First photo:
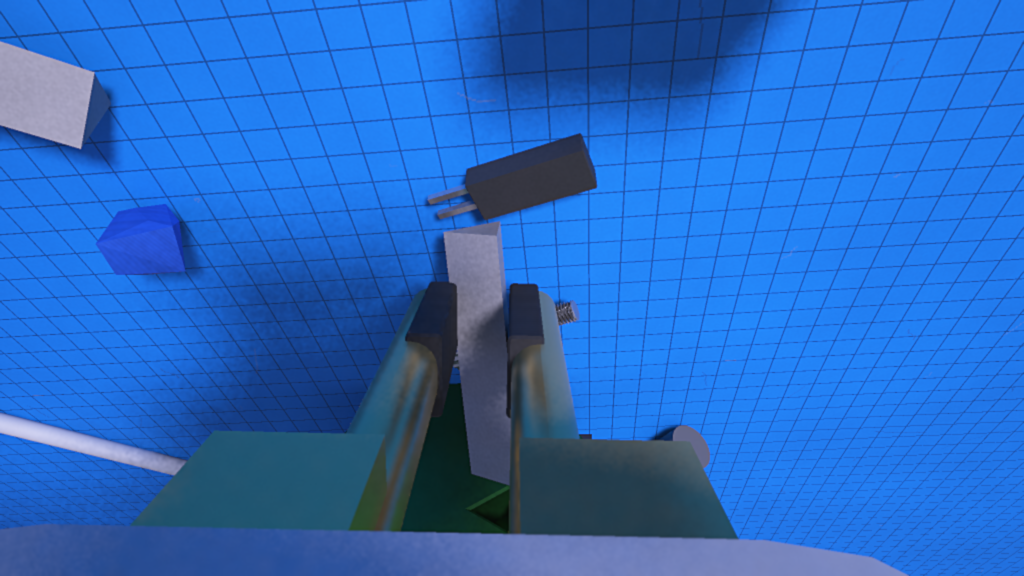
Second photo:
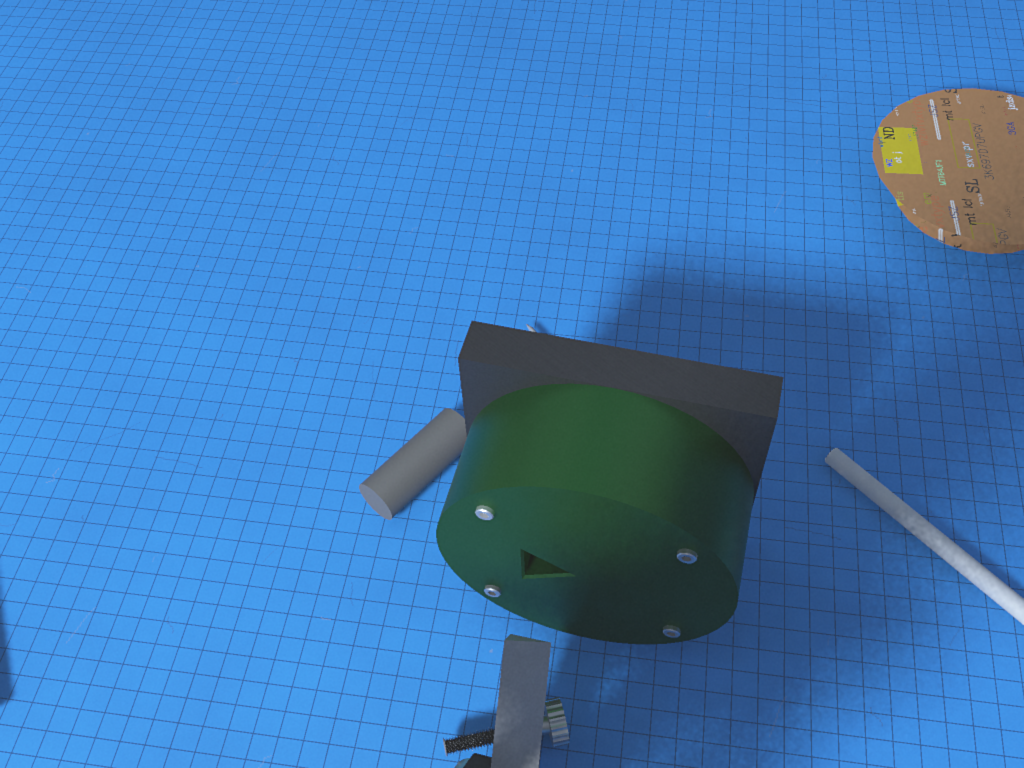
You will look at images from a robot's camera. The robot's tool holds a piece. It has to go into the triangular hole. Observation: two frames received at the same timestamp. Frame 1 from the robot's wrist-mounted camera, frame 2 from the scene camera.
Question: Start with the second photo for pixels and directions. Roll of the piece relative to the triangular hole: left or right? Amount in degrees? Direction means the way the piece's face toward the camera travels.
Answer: right, 1 deg
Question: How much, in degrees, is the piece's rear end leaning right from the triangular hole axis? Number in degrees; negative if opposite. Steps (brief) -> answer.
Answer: Tip at (521, 638)
30 mm back along its center line: (510, 743)
If it were straight, that would be at (495, 737)
The difference has a component of 17.3 px right
At about 3.55 px/mm, that's 17.3 / 3.55 = 4.9 mm
Its rear end leans asin(4.9 / 30) = 9° that way, so its tip points left
=> +9
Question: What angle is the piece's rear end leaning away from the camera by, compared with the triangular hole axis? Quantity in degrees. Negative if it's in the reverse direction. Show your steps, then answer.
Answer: If it were straight, the piece would be seen about 67° from end-on
It's seen about 98° from end-on
Its rear end leans 98 - 67 = 31° away from the camera, so its tip points toward the camera
=> +31
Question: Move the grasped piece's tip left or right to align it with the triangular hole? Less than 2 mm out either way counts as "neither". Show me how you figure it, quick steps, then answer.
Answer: Tip at (521, 638), triangular hole at (539, 568)
Gap along the axis ≈ 23.0 mm
Pushed straight in, it lands at (540, 569)
Its miss has a component of 1.7 px right
Scale that way ≈ 3.31 px/mm
Offset = 1.7 / 3.31 = 0.5 mm
=> neither
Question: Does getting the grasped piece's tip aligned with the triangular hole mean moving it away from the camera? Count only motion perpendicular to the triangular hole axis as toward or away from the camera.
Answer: no
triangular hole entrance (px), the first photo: (504, 509)
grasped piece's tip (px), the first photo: (503, 472)
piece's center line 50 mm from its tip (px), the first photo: (486, 293)
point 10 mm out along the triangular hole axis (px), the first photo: (504, 495)
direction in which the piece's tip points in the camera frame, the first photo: [0.08, 0.95, 0.31]
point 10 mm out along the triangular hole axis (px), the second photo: (531, 597)
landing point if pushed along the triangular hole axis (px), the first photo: (503, 506)
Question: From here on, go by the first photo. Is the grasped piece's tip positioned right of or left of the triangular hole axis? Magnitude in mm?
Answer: left, 0.4 mm
